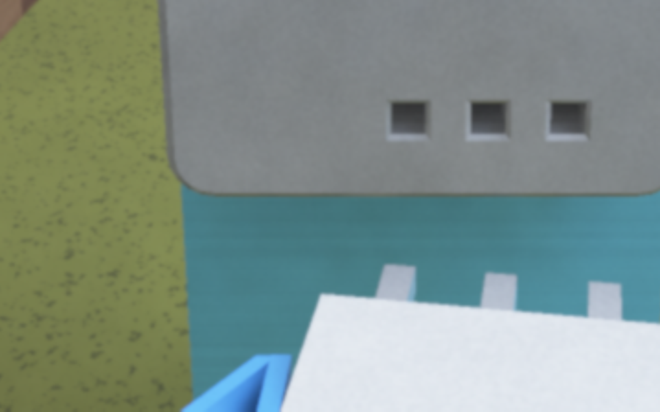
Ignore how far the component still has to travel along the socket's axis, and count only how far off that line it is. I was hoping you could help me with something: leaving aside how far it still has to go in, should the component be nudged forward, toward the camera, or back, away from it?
back
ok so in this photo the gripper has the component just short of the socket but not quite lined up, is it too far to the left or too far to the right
too far to the left
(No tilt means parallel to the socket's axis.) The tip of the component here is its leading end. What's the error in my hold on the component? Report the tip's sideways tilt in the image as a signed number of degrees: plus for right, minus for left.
8°
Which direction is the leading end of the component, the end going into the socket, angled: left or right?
right
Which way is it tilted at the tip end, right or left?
right
